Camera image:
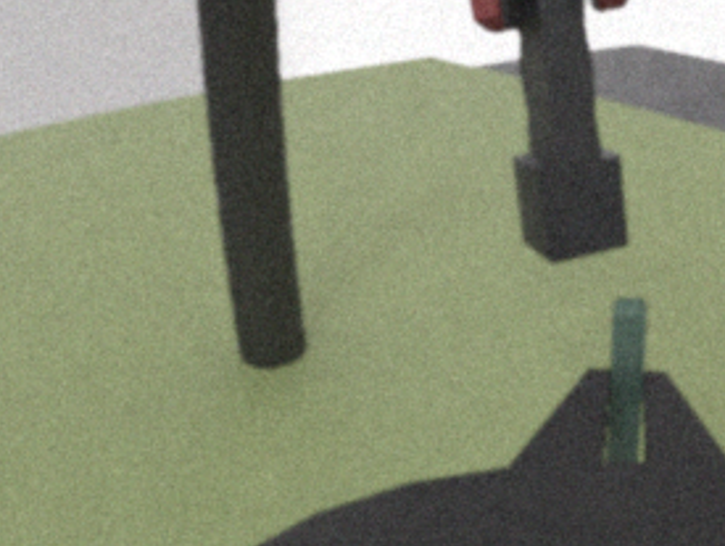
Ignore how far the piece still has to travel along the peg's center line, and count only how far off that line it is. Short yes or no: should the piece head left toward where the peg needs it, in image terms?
No
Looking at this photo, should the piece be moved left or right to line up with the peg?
It should be moved right.
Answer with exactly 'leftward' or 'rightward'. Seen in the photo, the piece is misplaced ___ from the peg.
leftward
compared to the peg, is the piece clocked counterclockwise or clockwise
counterclockwise
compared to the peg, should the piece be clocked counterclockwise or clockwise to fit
clockwise
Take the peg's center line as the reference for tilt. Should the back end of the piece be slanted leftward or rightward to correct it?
It should be slanted rightward.
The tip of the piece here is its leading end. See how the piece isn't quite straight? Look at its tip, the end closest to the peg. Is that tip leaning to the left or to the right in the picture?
Right
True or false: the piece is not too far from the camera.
False
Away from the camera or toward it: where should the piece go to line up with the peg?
Toward it
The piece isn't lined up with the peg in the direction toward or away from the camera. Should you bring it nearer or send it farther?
Nearer
